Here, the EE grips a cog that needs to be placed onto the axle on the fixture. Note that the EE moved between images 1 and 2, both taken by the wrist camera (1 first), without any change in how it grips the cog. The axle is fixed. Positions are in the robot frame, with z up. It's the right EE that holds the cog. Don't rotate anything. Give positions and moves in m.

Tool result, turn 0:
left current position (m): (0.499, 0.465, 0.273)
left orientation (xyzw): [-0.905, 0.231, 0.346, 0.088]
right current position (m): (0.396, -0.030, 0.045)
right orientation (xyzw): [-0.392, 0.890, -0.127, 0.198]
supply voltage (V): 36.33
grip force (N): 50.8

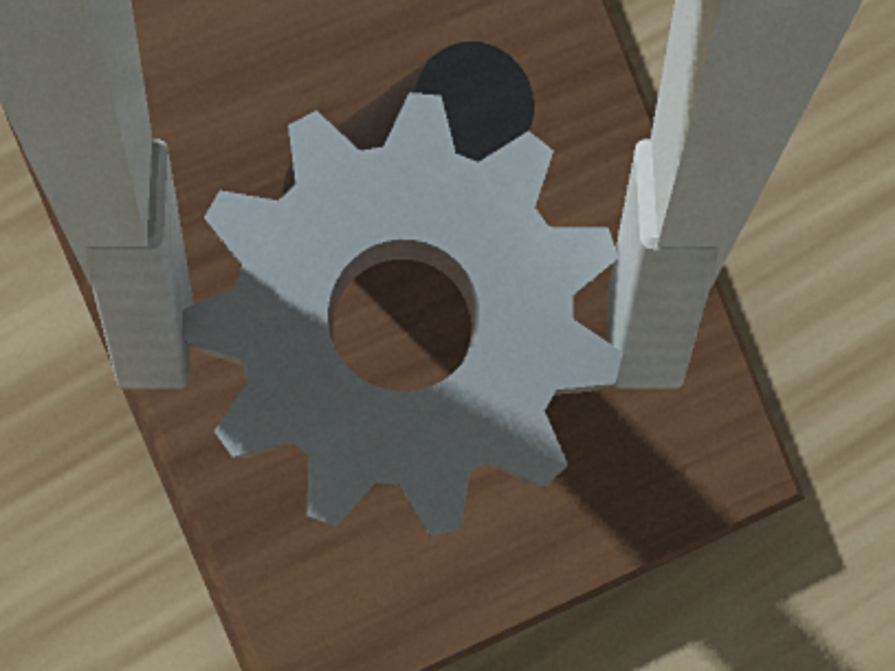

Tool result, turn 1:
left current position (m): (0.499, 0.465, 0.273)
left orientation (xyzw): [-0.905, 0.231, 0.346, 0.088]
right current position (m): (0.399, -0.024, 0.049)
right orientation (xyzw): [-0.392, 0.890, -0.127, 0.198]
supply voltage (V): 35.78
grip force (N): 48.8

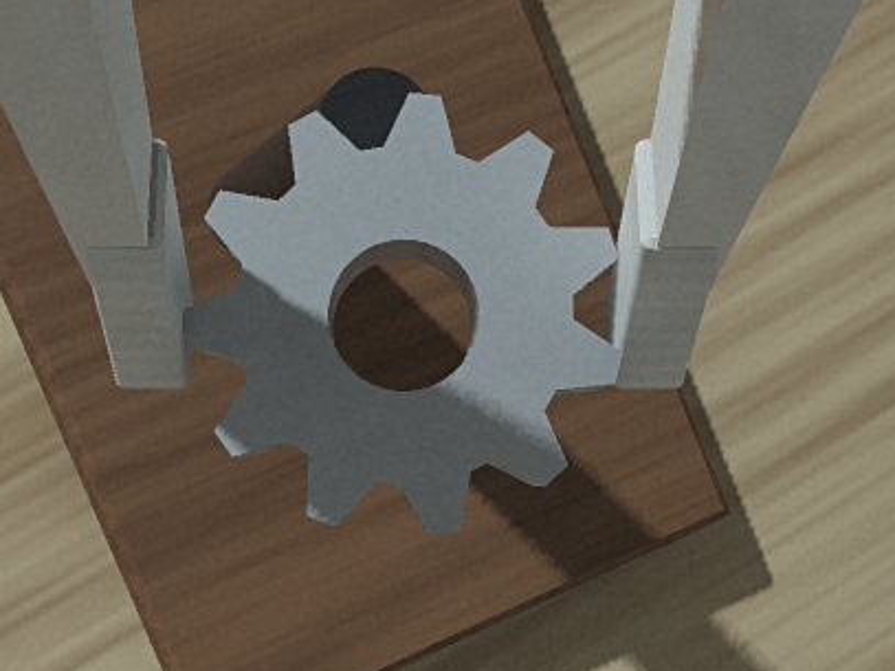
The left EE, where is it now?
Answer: (0.499, 0.465, 0.273)
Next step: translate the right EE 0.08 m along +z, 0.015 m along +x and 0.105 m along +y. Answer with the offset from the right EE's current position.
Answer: (0.015, 0.105, 0.080)
